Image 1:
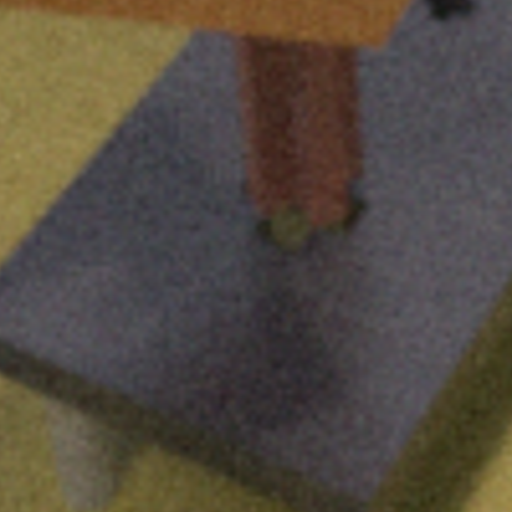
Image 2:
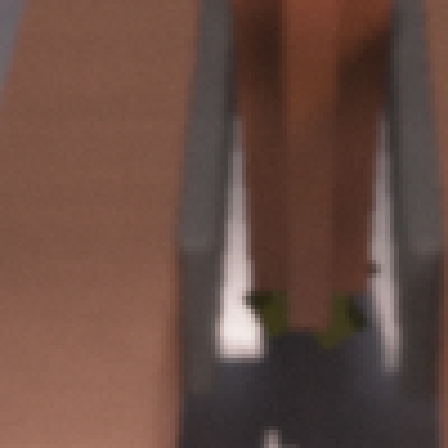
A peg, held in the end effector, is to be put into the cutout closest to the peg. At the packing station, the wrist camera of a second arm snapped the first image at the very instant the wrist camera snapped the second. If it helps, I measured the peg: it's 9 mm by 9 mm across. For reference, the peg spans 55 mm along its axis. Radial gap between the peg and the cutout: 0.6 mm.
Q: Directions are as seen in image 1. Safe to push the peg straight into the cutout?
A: Not yet. Turn the peg 34° counterclockwise, as seen from its top. Then push it straight in.
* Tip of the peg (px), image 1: (306, 184)
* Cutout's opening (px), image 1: (305, 197)
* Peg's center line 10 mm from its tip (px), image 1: (300, 100)
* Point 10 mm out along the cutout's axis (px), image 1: (298, 115)
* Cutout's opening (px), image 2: (311, 284)
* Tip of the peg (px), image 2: (309, 274)
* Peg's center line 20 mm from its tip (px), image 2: (309, 164)
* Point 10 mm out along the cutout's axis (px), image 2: (311, 233)
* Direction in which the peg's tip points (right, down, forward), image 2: [0.07, 0.45, 0.89]
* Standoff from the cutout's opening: 1.4 mm
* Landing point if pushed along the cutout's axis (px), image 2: (309, 280)
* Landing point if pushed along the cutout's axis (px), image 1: (307, 195)
